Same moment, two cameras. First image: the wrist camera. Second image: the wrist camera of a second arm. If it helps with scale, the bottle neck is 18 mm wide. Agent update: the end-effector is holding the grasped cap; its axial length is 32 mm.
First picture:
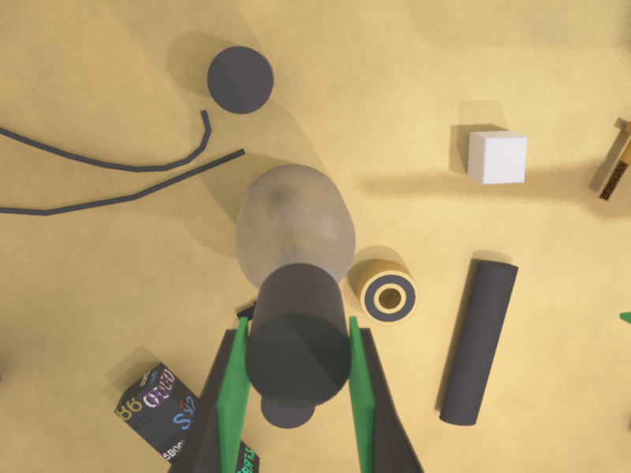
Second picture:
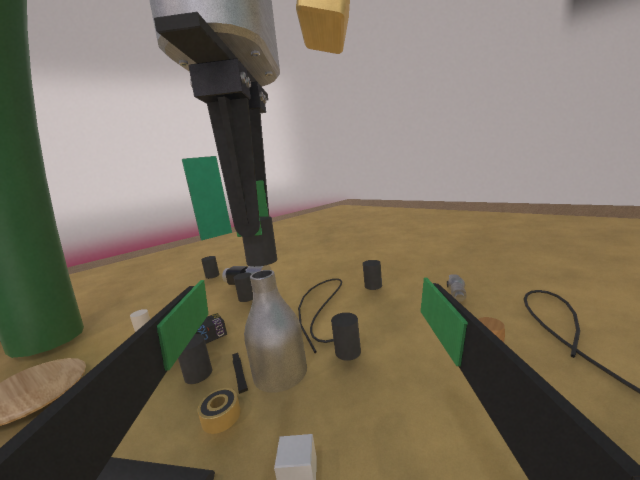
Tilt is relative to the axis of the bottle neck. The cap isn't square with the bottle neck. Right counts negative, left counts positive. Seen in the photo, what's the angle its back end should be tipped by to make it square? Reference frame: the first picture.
-2°

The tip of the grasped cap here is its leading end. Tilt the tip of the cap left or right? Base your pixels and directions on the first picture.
Left

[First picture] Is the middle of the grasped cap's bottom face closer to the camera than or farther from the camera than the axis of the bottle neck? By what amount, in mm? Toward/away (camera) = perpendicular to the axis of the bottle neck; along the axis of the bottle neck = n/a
Closer, 1.7 mm

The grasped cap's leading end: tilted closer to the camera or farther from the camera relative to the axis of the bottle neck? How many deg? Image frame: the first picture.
Farther, 1 degree
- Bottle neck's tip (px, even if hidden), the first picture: (299, 294)
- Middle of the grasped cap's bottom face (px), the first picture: (299, 302)
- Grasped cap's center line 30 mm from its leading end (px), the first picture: (298, 357)
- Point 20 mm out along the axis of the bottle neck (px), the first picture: (301, 326)
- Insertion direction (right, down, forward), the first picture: [-0.06, -0.29, 0.95]
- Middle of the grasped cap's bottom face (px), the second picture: (262, 261)
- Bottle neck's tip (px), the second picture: (262, 274)
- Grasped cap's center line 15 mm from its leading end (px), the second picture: (259, 242)
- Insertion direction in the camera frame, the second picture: [0.12, 0.96, 0.25]
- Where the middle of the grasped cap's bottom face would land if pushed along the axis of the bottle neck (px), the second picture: (264, 273)
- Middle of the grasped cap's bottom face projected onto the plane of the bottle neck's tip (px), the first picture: (298, 289)
